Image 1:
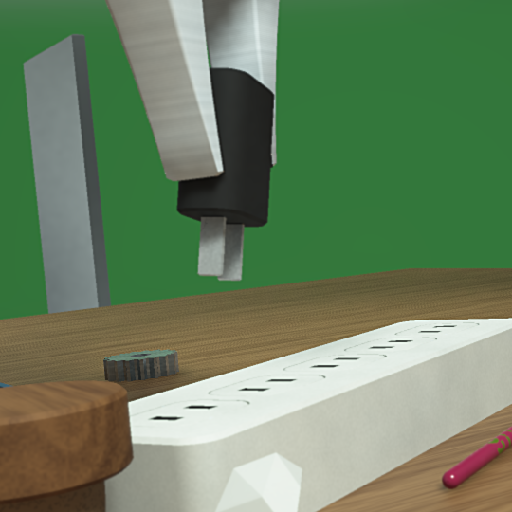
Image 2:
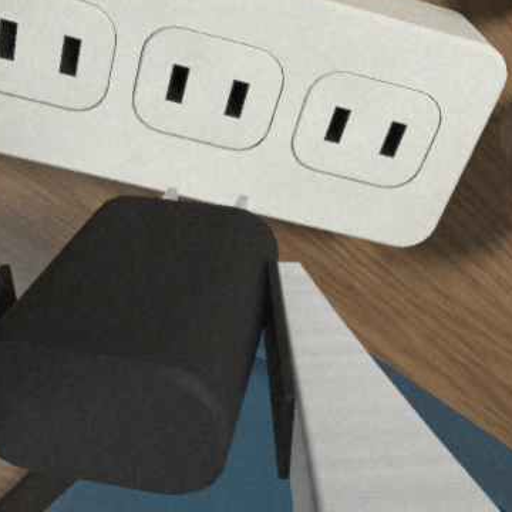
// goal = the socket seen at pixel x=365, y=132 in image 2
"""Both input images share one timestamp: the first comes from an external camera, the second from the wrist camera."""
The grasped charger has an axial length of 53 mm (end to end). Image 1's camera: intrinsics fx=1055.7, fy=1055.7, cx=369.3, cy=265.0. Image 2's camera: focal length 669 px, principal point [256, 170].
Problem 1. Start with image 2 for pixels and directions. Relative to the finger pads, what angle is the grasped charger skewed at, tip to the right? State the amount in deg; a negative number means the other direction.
+14
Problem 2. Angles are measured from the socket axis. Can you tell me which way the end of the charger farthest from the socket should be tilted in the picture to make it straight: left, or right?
Right
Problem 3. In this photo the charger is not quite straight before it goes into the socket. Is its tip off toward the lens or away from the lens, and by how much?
Away from the lens, 6°
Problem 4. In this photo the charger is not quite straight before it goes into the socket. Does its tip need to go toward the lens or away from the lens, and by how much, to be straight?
Toward the lens, 6°
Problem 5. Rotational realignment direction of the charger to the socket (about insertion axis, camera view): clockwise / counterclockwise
clockwise
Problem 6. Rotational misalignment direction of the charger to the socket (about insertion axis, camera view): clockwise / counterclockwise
counterclockwise
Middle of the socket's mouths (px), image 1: [183, 412]
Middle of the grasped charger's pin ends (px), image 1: [219, 278]
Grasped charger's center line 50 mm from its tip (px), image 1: [230, 92]
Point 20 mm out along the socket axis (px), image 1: [175, 328]
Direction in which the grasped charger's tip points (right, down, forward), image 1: [-0.04, 0.99, -0.10]
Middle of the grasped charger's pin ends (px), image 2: [208, 206]
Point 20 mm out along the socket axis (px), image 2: [380, 178]
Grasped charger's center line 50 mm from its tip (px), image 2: [98, 408]
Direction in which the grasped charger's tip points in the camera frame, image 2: [0.18, -0.40, 0.90]
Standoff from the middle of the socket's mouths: 29.2 mm
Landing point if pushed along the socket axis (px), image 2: [217, 134]
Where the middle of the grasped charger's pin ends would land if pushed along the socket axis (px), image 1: [230, 387]
